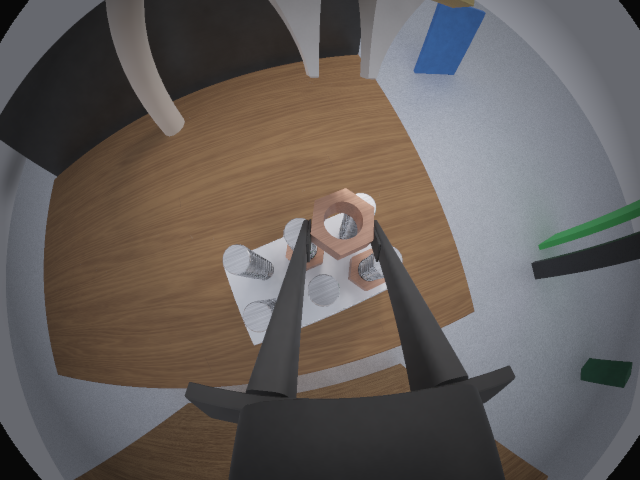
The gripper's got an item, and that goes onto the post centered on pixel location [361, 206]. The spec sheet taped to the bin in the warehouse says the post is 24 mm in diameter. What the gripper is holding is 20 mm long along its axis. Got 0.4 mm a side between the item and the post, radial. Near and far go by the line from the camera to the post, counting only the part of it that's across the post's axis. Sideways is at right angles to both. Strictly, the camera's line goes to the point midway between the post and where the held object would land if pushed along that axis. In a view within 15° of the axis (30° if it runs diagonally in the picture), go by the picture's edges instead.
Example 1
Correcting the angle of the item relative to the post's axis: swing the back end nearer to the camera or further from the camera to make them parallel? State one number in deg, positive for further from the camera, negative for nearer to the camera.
-2
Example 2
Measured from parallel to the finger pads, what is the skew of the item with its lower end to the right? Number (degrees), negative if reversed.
-2
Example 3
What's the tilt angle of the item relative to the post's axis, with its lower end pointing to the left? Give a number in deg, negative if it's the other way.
1
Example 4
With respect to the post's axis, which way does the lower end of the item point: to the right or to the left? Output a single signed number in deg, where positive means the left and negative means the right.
1
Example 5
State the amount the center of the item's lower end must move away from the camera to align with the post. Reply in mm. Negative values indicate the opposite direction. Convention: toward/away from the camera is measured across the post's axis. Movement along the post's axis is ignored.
26
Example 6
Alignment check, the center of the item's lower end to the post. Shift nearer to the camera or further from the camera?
Further
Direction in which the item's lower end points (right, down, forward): [-0.04, 0.27, 0.96]
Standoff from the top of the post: 9 mm
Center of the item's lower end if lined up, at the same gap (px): (363, 202)
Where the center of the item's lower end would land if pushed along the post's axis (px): (339, 232)
